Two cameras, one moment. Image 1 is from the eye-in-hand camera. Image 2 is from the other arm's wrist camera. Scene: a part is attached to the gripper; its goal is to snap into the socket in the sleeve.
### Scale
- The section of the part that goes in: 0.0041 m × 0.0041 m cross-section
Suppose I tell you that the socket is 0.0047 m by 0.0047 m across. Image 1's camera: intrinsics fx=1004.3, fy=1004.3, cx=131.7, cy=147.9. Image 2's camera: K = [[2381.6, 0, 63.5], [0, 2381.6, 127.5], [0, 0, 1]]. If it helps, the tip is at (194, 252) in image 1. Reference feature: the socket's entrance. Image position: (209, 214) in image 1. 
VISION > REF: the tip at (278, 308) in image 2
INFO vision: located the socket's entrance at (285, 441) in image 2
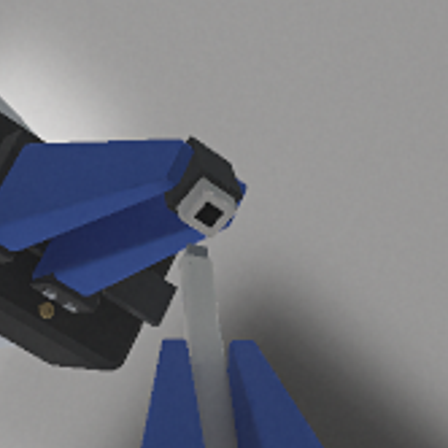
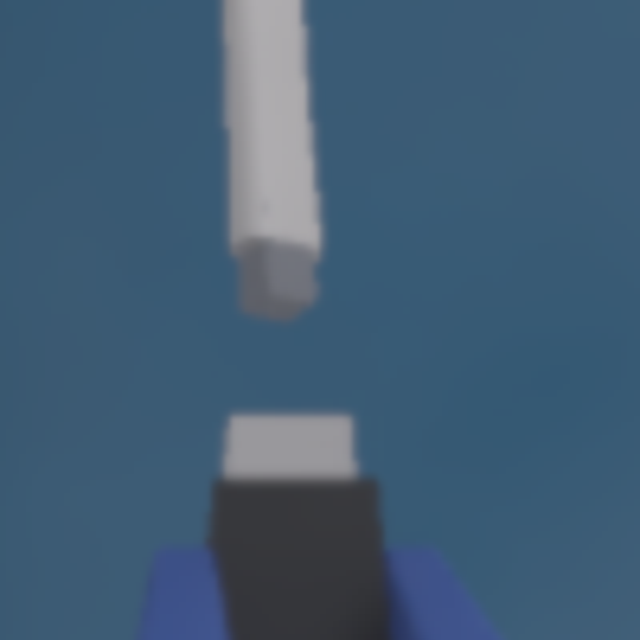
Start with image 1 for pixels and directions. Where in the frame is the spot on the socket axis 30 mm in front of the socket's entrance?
(231, 289)
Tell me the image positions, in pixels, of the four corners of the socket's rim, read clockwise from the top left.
(207, 200), (224, 212), (210, 228), (193, 217)
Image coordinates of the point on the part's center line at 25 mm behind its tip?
(202, 328)
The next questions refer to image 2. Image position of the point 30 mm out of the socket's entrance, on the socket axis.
(266, 113)
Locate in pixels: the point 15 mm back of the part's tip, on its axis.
(269, 133)
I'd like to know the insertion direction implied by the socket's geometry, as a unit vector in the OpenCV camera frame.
[0.00, 0.82, -0.57]
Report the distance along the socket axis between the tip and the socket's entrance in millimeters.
8.1 mm
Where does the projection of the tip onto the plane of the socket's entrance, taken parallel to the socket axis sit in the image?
(284, 404)
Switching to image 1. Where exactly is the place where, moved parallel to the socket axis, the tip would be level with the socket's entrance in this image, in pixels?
(189, 233)
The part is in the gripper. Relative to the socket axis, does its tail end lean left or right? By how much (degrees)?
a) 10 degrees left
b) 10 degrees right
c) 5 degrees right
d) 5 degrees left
d
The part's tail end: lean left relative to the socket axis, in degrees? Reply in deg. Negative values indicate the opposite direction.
5
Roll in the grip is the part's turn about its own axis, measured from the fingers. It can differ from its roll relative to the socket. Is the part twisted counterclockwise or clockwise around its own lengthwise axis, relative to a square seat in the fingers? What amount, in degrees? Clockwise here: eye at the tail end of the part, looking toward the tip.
Can't tell exactly from this view: somewhere between 27 degrees clockwise and 5 degrees counterclockwise. I'd look again from closer, or from another side.
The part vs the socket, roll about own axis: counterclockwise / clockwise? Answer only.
counterclockwise
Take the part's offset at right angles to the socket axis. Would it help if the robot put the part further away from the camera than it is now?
No
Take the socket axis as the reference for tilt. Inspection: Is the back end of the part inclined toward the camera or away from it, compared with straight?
The back end is inclined 3° away from the camera.
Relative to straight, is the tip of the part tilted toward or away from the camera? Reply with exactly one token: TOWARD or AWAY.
TOWARD
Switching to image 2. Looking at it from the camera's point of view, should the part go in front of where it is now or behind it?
behind
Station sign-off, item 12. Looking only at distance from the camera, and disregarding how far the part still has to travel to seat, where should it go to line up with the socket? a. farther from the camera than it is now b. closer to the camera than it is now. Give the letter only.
a
